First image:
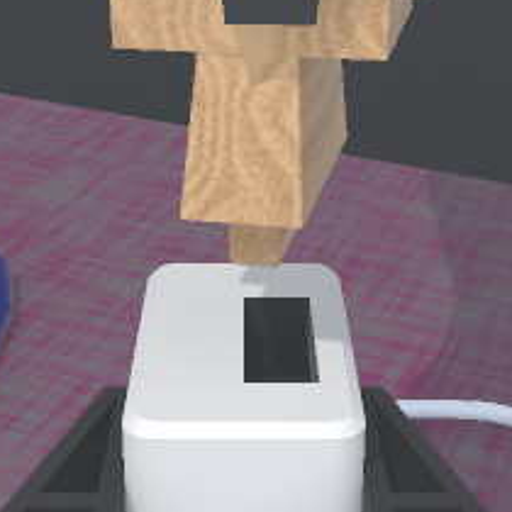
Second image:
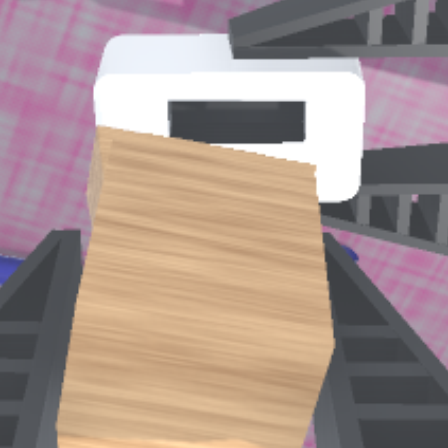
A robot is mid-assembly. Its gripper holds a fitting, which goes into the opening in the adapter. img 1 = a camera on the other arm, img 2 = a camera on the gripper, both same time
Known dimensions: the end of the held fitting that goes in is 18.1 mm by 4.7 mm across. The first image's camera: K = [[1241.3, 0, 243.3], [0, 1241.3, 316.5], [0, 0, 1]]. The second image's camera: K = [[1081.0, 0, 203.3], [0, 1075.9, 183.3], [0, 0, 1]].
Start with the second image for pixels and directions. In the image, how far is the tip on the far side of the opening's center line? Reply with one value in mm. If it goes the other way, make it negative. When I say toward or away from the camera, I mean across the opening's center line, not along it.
1
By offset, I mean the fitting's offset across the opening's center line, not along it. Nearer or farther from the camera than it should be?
farther
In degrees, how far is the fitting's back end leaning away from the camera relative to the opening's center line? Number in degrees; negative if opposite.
0
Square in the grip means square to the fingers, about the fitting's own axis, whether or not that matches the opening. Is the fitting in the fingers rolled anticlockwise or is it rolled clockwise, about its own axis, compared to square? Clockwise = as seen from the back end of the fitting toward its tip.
Clockwise
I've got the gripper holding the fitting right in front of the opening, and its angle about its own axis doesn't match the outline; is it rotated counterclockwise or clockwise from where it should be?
It's rotated 12° clockwise from where it should be.
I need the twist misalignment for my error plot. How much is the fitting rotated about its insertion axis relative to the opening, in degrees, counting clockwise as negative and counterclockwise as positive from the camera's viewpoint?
-12°
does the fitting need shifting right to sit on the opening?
yes
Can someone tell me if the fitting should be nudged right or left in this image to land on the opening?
It should be nudged right.
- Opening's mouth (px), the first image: (278, 336)
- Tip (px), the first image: (271, 235)
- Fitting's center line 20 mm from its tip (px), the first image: (272, 42)
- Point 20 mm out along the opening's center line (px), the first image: (281, 148)
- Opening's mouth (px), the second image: (236, 122)
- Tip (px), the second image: (202, 156)
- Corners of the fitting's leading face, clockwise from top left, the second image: (145, 132), (264, 153), (257, 180), (140, 159)
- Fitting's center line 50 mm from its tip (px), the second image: (185, 391)
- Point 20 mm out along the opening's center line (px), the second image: (235, 190)
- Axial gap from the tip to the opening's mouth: 9 mm
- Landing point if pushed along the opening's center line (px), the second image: (204, 126)
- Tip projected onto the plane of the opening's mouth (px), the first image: (270, 316)
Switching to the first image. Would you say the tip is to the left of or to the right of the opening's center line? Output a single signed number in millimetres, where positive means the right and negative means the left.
-1
